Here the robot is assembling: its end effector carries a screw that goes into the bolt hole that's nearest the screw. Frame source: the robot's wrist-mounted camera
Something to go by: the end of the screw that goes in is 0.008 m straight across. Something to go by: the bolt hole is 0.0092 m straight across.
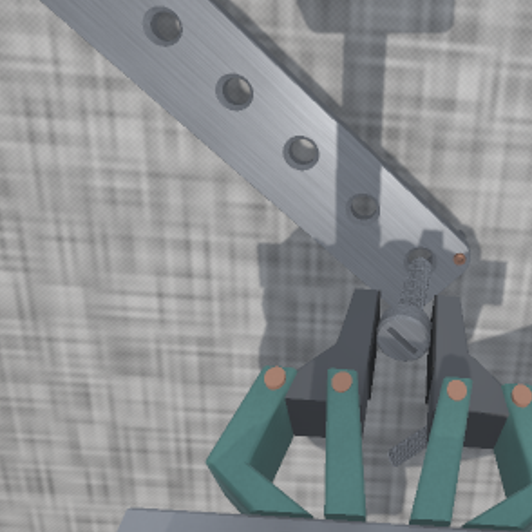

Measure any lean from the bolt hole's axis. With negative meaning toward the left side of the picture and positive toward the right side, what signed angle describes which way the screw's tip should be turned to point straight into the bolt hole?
-7°

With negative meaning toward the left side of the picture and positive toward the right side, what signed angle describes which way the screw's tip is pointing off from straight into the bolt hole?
+7°

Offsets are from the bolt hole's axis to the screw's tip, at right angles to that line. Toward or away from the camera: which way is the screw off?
Toward the camera

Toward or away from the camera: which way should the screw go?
Away from the camera

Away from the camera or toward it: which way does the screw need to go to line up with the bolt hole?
away
